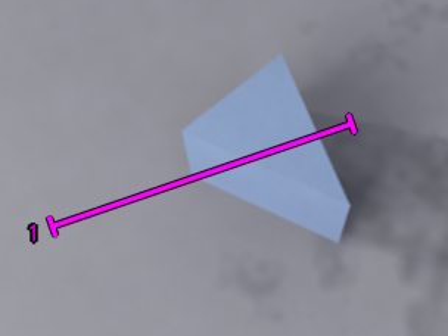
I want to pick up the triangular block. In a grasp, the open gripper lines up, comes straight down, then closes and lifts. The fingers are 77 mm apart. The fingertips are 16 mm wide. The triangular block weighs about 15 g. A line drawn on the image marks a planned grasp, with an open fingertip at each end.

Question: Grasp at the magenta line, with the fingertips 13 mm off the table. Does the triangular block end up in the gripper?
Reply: Yes.
